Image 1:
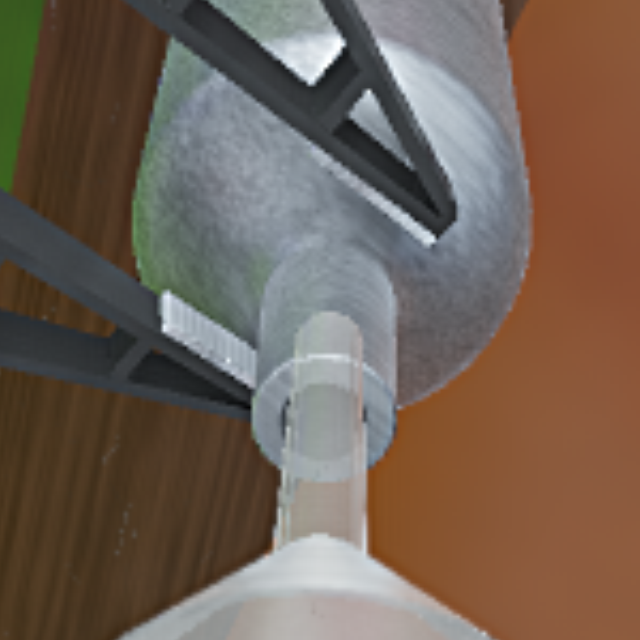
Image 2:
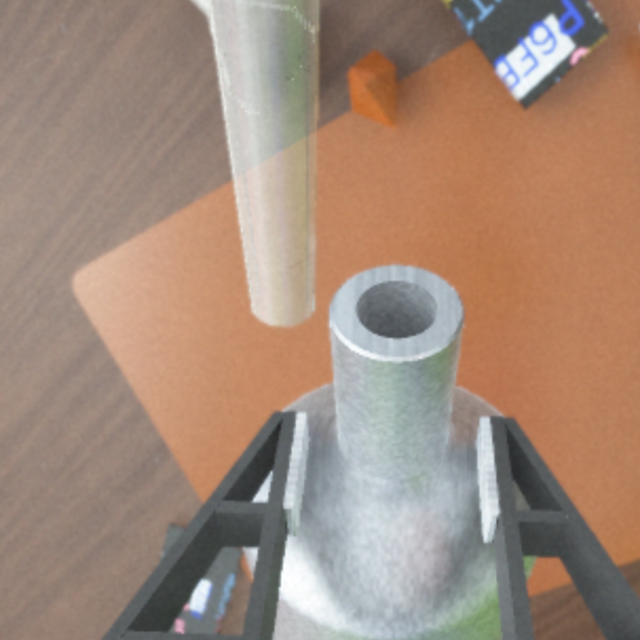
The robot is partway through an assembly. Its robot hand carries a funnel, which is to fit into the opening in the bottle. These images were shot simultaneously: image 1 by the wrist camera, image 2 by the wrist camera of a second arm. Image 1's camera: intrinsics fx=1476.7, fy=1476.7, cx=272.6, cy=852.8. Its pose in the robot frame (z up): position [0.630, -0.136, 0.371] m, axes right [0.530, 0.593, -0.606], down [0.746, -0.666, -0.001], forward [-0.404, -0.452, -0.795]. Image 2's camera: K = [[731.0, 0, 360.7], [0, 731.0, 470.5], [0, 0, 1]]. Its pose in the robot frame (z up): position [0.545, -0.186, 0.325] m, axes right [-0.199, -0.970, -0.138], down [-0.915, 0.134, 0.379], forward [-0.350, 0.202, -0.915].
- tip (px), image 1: [329, 340]
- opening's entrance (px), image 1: [323, 422]
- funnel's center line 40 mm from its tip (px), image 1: [317, 621]
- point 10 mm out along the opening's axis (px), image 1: [321, 474]
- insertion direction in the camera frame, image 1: [0.04, -0.75, 0.66]
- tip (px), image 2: [283, 304]
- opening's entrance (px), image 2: [396, 308]
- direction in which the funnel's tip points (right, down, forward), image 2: [-0.04, 0.58, 0.81]
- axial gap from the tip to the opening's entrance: 9.1 mm
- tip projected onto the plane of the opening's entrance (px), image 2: [292, 364]
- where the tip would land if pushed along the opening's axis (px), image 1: [330, 295]

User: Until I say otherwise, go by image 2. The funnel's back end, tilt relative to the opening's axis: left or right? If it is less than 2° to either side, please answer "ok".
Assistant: right

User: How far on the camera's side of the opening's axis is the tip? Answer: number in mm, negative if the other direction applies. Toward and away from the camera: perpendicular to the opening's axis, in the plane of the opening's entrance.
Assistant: 8.1

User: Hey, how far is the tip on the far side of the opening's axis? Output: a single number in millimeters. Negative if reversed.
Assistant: -8.1

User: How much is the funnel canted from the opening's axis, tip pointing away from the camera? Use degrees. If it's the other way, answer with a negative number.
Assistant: -2

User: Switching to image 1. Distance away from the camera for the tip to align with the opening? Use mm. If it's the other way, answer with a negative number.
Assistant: 14.8
